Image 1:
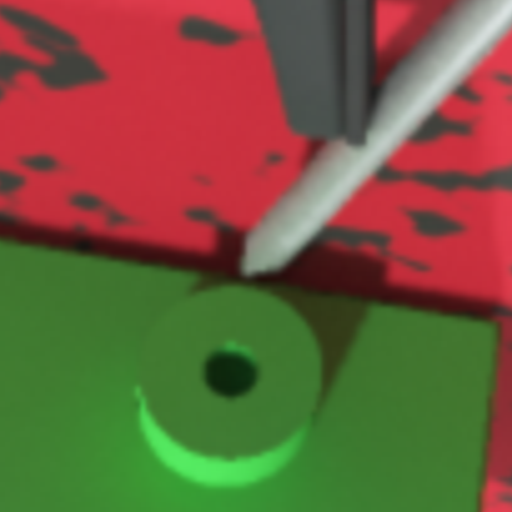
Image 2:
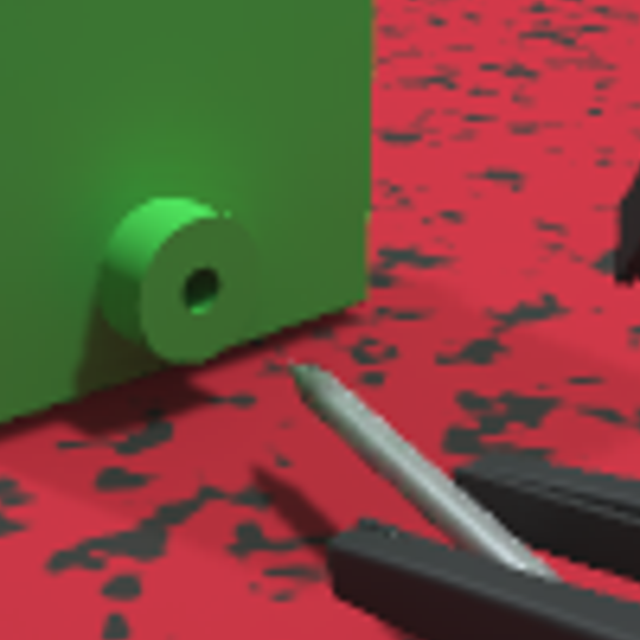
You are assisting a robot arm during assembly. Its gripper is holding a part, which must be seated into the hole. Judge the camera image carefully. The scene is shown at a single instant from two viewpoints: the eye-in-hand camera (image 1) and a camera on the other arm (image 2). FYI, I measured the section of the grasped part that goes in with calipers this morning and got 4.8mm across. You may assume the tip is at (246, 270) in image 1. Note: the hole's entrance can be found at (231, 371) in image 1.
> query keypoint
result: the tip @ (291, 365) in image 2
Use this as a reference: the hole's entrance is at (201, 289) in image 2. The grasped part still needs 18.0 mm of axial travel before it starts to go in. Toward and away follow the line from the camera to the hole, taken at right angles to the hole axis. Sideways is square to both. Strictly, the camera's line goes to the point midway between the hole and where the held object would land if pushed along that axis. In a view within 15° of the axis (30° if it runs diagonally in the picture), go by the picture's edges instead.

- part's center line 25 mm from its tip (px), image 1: (334, 175)
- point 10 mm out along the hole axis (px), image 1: (234, 338)
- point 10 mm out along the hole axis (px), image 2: (250, 313)
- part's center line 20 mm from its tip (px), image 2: (364, 432)
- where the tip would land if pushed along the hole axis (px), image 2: (201, 320)
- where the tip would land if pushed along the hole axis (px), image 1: (239, 334)
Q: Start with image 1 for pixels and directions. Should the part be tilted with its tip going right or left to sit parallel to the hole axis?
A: right
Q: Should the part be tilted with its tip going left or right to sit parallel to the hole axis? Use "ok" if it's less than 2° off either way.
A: right
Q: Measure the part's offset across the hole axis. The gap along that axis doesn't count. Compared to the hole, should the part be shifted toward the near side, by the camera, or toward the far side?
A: Toward the near side, 4.3 mm.
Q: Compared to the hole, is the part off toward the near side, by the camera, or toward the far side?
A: Toward the far side, 4.3 mm.
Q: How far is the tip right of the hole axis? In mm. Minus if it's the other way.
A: 0.5
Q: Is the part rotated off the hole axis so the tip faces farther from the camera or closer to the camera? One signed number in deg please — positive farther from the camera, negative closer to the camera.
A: 1
